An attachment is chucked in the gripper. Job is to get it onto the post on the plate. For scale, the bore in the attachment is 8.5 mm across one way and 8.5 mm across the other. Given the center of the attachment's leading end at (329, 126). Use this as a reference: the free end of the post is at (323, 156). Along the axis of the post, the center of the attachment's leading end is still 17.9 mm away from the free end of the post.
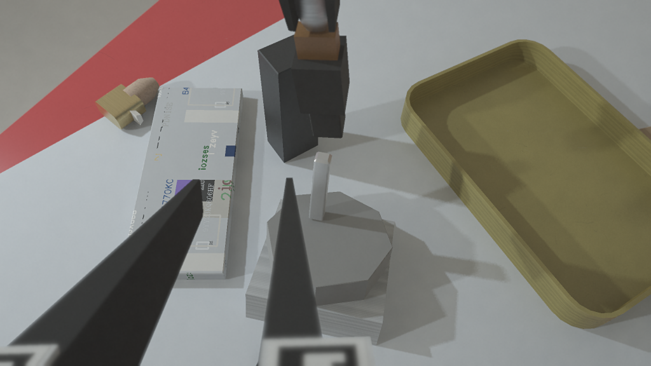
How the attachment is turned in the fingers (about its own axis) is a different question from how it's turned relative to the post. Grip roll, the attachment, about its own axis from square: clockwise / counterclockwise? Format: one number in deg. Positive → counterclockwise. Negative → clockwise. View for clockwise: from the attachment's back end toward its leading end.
0

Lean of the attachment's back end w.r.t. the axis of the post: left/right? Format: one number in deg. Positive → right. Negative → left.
-9

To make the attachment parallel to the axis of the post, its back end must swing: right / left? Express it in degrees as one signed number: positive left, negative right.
-9

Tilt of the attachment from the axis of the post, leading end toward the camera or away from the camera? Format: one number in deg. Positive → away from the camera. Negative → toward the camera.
16

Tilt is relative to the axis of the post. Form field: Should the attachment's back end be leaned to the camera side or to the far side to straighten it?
The back end should be leaned 16° to the far side.

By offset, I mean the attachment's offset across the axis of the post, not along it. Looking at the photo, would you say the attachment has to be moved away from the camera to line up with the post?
No

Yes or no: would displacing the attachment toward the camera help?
Yes

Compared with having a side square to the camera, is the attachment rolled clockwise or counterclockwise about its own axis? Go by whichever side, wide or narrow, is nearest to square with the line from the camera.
clockwise
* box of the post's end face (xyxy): [316, 151, 329, 160]
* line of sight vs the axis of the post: 50°
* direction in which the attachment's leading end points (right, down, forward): [0.09, 0.53, 0.84]
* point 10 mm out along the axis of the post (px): (325, 140)
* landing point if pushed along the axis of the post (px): (326, 154)
